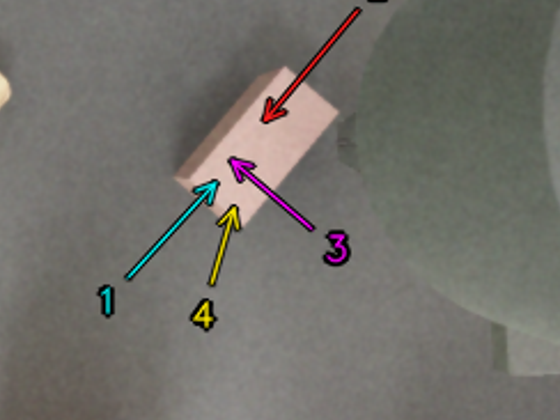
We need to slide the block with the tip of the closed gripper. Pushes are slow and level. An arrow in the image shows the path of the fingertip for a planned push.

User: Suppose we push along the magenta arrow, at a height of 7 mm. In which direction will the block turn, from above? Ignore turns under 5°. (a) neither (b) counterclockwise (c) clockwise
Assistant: c
